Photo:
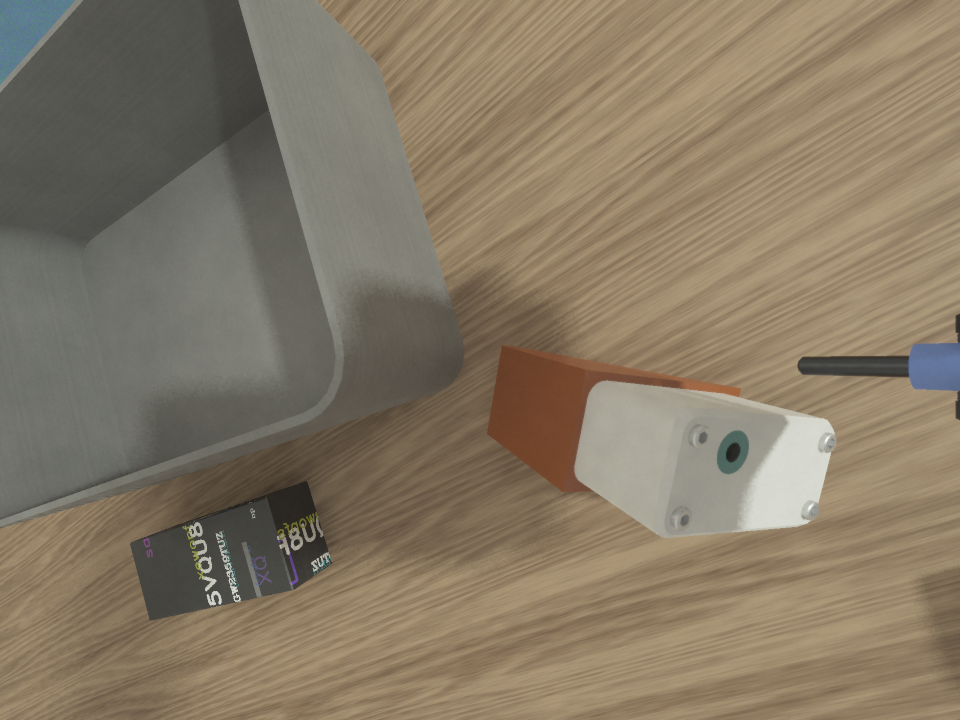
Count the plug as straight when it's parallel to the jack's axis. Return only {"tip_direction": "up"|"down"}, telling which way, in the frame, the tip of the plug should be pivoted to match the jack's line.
{"tip_direction": "up"}

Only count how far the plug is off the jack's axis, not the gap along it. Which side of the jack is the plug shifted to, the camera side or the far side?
The far side, 8.8 mm.

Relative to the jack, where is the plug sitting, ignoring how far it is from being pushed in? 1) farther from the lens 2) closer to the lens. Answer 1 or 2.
1

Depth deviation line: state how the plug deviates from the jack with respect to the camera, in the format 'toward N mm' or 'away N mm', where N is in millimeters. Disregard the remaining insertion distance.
away 8.8 mm

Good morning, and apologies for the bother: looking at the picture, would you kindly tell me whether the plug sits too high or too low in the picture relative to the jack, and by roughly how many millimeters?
Too high, by 21.8 mm

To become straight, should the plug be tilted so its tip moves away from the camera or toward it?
It should be tilted so its tip moves away from the camera.

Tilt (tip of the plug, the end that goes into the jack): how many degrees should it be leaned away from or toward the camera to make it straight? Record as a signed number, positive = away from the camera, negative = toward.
6°

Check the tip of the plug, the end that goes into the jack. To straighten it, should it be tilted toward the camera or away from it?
Away from it
